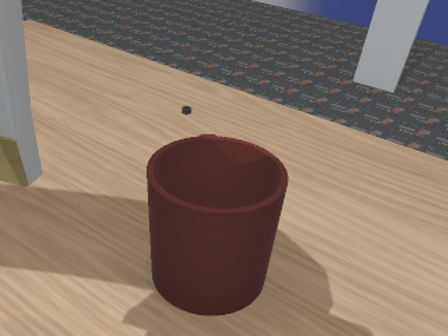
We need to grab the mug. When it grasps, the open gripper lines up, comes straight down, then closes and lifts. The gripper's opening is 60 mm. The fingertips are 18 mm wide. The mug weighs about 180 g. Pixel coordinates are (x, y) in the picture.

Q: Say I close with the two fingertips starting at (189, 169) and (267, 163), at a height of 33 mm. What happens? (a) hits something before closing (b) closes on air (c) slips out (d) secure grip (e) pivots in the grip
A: c
